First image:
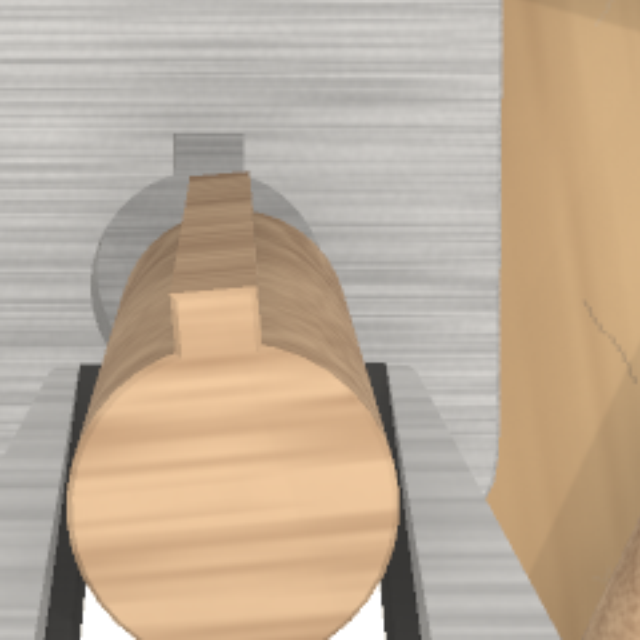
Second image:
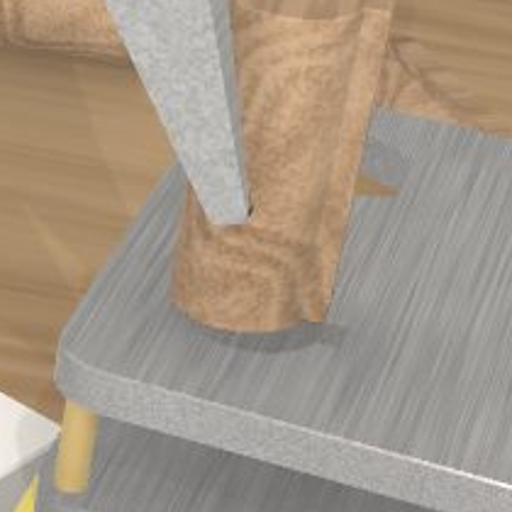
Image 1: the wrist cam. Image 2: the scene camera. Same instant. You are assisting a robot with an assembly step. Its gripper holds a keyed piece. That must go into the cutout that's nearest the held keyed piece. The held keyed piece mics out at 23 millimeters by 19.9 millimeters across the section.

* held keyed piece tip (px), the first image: (233, 322)
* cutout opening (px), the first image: (208, 286)
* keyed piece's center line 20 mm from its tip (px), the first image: (233, 382)
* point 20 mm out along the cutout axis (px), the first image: (201, 338)
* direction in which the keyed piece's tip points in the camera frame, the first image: [-0.02, -0.05, 1.00]
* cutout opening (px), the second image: (253, 314)
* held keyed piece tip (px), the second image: (236, 298)
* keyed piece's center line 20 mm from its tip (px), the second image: (259, 178)
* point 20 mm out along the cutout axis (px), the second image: (277, 194)
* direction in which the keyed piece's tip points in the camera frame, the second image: [-0.05, 0.81, 0.58]
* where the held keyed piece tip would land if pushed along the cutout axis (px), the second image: (233, 316)
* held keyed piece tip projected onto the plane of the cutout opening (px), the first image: (233, 314)

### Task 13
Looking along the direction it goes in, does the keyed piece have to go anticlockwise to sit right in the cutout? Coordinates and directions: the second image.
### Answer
No

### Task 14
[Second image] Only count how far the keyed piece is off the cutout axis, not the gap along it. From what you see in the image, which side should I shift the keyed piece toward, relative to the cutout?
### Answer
The right

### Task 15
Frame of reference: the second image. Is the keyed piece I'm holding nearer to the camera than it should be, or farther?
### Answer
It's nearer than it should be.

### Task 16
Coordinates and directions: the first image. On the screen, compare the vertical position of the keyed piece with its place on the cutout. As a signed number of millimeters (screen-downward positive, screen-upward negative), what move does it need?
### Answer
-2 mm
